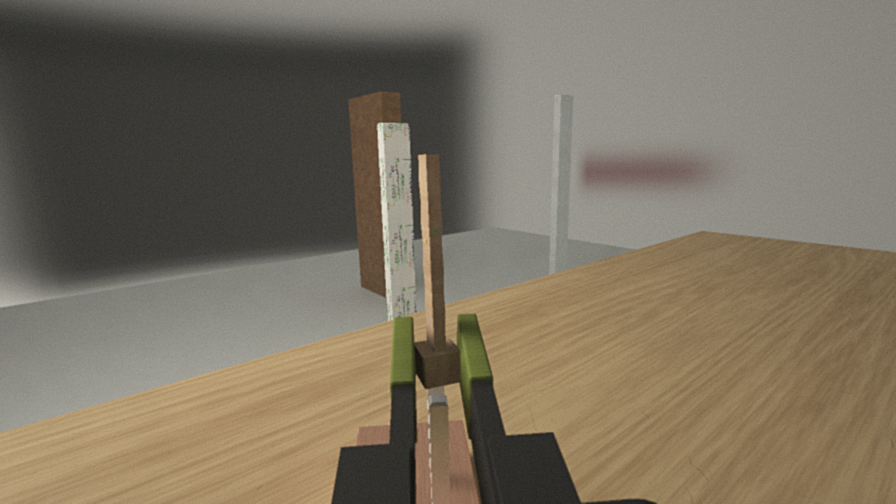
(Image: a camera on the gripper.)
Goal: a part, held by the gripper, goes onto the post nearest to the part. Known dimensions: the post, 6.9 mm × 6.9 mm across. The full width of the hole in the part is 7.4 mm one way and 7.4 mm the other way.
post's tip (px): (438, 398)
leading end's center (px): (437, 377)
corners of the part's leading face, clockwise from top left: (414, 372), (449, 365), (462, 382), (424, 390)
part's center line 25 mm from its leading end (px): (435, 311)
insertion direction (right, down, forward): [0.02, 0.98, 0.22]
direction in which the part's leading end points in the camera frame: [0.03, 0.98, 0.22]
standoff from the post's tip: 0.95 cm
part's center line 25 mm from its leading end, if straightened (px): (436, 311)
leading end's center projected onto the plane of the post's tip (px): (438, 401)
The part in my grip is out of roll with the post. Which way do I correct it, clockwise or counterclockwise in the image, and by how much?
Clockwise, by 14.4°.
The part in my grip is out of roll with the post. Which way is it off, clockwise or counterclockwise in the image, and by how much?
Counterclockwise, by 14.4°.
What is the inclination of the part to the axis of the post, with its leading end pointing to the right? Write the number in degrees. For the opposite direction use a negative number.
+0.7
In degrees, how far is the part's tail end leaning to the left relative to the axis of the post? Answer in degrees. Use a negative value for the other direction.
+0.7
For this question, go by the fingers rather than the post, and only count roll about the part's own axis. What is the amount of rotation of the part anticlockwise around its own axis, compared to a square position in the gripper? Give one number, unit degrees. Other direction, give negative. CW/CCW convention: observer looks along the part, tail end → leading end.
+14.4
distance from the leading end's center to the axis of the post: 0.18 cm
